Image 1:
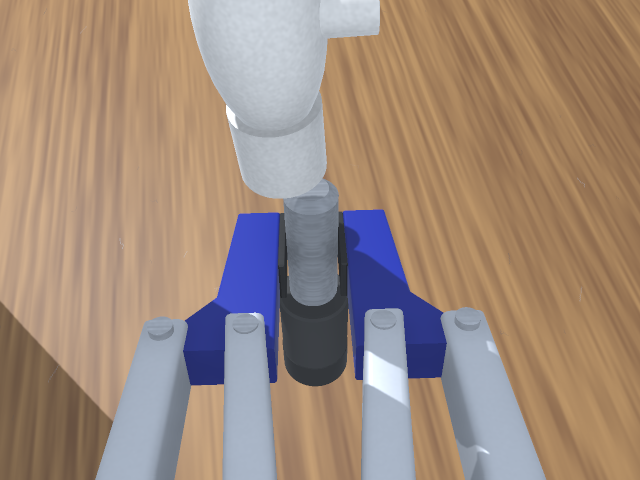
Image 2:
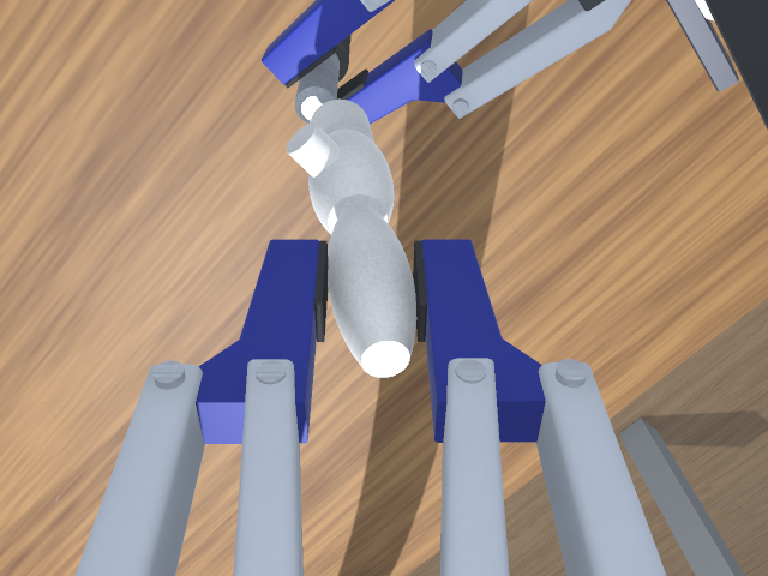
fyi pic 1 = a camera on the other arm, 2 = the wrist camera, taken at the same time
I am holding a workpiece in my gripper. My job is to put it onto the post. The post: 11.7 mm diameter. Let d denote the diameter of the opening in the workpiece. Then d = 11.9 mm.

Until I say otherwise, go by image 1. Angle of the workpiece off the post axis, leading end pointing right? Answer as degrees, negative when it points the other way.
+3.3
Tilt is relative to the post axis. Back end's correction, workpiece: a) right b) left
a
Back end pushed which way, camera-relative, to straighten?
Away from the camera.
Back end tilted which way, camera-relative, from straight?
Toward the camera.
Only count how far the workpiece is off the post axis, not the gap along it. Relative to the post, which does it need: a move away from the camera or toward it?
away
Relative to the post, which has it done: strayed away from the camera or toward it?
toward
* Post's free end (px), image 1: [310, 188]
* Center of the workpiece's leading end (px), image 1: [283, 166]
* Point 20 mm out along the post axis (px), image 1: [308, 107]
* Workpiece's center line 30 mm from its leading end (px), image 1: [261, 28]
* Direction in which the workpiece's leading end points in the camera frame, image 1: [0.06, 0.59, 0.80]
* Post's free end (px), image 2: [315, 109]
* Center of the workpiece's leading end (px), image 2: [339, 127]
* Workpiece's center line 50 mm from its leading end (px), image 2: [358, 225]
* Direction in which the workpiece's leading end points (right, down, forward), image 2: [-0.13, -0.60, 0.79]
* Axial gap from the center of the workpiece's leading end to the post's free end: 10 mm
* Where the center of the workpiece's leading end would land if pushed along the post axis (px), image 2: [340, 110]
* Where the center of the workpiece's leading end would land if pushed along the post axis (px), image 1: [286, 206]
